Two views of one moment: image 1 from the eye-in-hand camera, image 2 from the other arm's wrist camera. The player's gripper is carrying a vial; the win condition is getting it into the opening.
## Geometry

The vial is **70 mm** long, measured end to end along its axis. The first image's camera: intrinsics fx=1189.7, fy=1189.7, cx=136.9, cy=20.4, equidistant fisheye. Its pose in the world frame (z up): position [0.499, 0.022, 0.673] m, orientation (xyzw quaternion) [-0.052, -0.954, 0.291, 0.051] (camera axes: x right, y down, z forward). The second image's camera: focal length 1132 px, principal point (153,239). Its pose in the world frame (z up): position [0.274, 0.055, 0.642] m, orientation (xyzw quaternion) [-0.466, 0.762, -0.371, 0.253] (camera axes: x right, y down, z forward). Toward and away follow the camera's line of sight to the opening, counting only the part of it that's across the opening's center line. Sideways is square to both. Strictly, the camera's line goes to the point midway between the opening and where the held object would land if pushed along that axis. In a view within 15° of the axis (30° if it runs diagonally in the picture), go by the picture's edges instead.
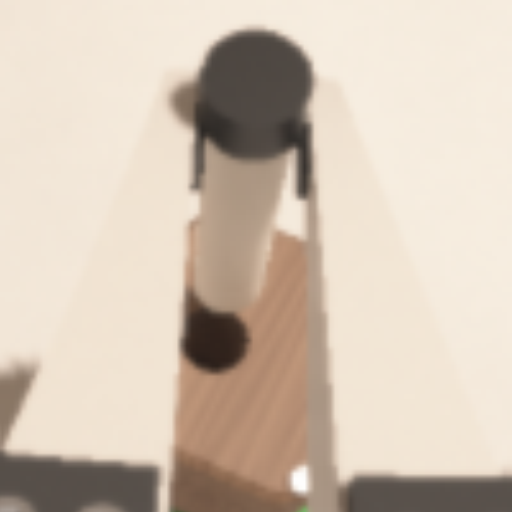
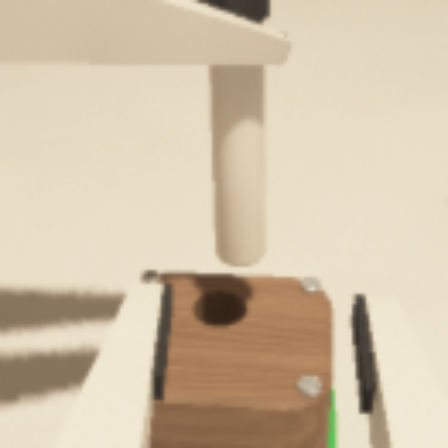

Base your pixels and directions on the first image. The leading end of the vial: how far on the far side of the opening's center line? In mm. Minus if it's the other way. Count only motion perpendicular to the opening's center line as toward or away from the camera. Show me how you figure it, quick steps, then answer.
The first image: tip at (228,283), opening at (214,339)
The second image: tip at (240,254), opening at (219,308)
Let g be the gap along the axis, d the offset away from the first image's camera, and s the offset to the right in the first image
s ≈ -1.3 mm
In the first image it looks 10.2 mm out along the axis: 0.35 g + 0.94 d + 0.01 s = 10.2
In the second image it looks 12.9 mm out along the axis: 0.76 g - 0.65 s = 12.9
Solving: g = 15.9 mm, d = 5.0 mm
=> 5.0
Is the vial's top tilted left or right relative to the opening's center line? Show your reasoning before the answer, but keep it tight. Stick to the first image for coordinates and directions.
Tip at (228,283)
50 mm back along its center line: (247,150)
If it were straight, that would be at (275,152)
The difference has a component of 27.1 px left
At about 7.1 px/mm, that's 27.1 / 7.1 = 3.8 mm
Its top leans asin(3.8 / 50) = 4° that way, so its tip points right
=> left
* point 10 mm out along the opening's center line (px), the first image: (221,321)
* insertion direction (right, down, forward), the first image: [-0.07, 0.56, 0.83]
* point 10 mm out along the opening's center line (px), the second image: (219,276)
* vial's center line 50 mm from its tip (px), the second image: (236,58)
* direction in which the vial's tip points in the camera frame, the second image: [0.06, 0.84, 0.53]
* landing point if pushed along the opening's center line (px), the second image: (240,305)
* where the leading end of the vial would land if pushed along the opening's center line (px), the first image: (216,313)
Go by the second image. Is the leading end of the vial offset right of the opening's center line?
yes
